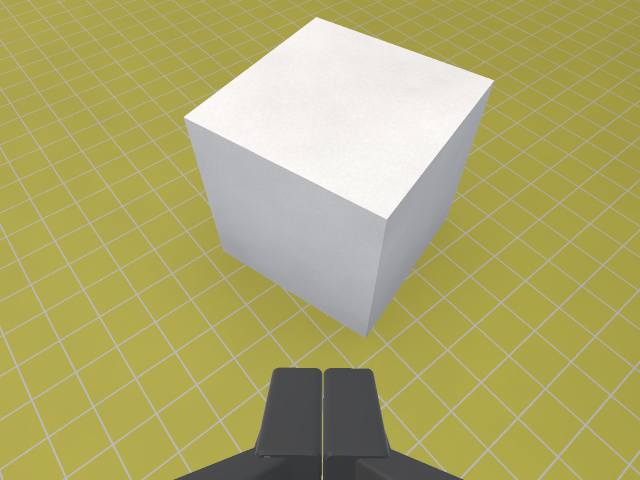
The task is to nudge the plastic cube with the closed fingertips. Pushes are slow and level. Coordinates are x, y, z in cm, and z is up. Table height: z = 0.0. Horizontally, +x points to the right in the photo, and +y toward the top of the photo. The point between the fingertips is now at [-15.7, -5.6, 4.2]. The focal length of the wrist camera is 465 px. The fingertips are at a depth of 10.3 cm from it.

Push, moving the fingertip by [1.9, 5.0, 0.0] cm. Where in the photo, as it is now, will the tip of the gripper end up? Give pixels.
[388, 225]

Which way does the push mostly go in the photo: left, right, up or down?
up

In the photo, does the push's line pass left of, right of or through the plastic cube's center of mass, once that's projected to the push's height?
Right of it

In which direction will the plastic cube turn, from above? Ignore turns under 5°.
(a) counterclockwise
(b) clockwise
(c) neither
a

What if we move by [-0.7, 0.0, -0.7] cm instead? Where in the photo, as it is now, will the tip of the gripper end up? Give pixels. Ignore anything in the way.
[291, 411]

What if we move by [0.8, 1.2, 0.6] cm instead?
[358, 338]

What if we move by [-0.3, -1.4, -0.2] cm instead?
[308, 471]

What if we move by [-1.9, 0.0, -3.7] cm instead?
[257, 442]

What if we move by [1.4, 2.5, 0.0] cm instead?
[378, 300]

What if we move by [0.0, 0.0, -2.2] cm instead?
[322, 428]

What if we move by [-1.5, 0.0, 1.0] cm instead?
[250, 387]
